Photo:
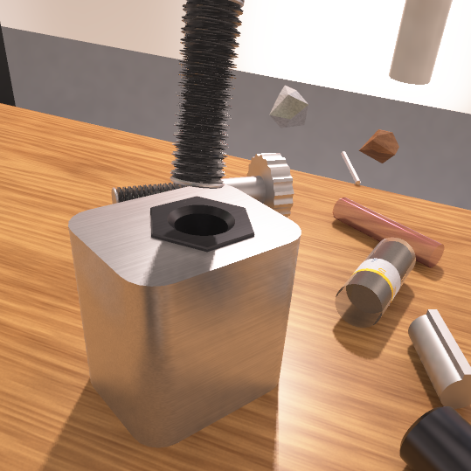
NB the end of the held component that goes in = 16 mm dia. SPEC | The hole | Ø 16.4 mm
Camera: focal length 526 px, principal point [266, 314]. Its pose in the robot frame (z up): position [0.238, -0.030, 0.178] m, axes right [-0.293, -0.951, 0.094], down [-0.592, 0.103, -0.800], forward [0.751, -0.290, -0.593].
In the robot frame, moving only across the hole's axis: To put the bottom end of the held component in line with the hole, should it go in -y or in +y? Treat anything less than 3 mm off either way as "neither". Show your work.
Move right ≈ 1.5 mm, along [-0.20, -0.98, 0.00]
Move away from the camera ≈ 1.6 mm, along [0.98, -0.20, 0.00]
y: 1.5 × -0.98 + 1.6 × -0.2 = -1.8 mm
Answer: neither

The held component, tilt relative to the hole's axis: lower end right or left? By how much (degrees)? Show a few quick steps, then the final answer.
Lower end at [197, 183]
30 mm back along its center line: [207, 69]
If it were straight, that would be at [199, 70]
The difference has a component of 8.7 px right
At about 3.9 px/mm, that's 8.7 / 3.9 = 2.2 mm
Its rear end leans asin(2.2 / 30) = 4° that way, so its lower end points left
Answer: 4° left

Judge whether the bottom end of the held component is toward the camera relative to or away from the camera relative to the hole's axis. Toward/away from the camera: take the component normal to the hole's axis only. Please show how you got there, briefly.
Lower end at [197, 183], hole at [201, 219]
Gap along the axis ≈ 12.1 mm
Pushed straight in, it lands at [196, 221]
Its miss has a component of 2.4 px toward the camera
Scale that way ≈ 1.52 px/mm
Offset = 2.4 / 1.52 = 1.6 mm
Answer: toward

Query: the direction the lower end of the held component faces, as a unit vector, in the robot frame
[-0.24, 0.12, -0.96]

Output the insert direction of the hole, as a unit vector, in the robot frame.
[0.00, 0.00, -1.00]

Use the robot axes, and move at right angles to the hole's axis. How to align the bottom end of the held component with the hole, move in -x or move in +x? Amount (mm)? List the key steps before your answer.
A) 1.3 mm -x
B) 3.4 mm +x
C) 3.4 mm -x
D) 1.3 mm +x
Move right ≈ 1.5 mm, along [-0.20, -0.98, 0.00]
Move away from the camera ≈ 1.6 mm, along [0.98, -0.20, 0.00]
x: 1.5 × -0.2 + 1.6 × 0.98 = 1.3 mm
Answer: D

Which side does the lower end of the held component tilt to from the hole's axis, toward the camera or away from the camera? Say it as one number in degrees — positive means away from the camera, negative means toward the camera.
-15
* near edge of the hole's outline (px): [201, 232]
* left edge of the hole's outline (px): [174, 218]
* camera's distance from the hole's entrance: 16.3 cm
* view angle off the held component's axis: 82°
